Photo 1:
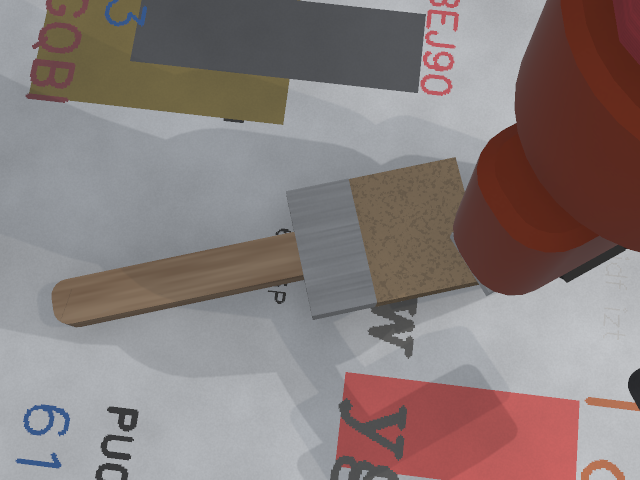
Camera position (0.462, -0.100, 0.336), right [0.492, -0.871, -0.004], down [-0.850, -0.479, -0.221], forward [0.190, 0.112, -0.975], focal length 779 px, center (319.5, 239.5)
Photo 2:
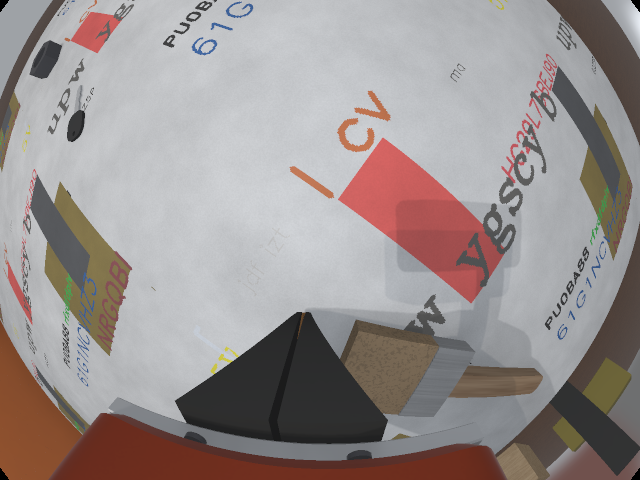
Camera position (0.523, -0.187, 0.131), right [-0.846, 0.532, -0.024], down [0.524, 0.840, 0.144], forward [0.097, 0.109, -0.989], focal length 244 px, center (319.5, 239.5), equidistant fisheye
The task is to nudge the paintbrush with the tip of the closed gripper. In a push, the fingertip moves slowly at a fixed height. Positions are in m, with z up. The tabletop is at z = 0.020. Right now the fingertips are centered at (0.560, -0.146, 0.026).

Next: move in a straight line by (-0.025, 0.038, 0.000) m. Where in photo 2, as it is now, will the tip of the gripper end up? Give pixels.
(386, 350)

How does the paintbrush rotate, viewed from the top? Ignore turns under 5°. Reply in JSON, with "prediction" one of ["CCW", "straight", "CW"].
{"prediction": "straight"}
